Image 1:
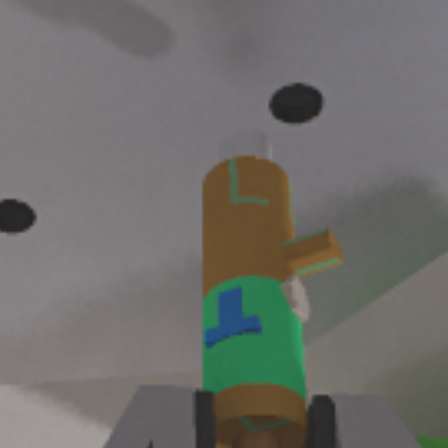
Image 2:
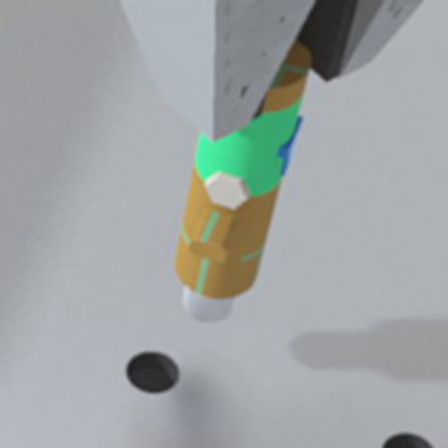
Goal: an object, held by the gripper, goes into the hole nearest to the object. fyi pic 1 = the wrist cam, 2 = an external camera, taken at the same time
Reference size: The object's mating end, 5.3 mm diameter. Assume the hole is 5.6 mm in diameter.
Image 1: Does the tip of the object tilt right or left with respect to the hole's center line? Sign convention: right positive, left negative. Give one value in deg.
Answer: 2
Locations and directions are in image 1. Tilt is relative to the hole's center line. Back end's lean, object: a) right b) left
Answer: b
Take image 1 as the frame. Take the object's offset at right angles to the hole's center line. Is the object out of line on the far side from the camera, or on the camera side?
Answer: On the camera side, 1.8 mm.
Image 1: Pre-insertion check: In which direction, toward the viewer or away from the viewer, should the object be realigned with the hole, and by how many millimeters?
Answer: Away from the viewer, 1.8 mm
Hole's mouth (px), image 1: (296, 104)
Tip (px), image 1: (244, 147)
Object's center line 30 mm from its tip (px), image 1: (254, 397)
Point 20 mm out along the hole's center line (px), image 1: (316, 246)
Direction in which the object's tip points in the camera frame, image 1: [-0.06, -0.80, 0.60]
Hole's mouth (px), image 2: (152, 372)
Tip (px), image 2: (207, 304)
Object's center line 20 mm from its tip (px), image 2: (238, 168)
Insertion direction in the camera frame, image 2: [-0.02, 0.56, 0.83]
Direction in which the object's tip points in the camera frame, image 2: [-0.05, 0.58, 0.82]
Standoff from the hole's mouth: 7.5 mm
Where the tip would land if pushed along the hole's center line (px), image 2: (198, 349)
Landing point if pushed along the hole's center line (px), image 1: (240, 97)
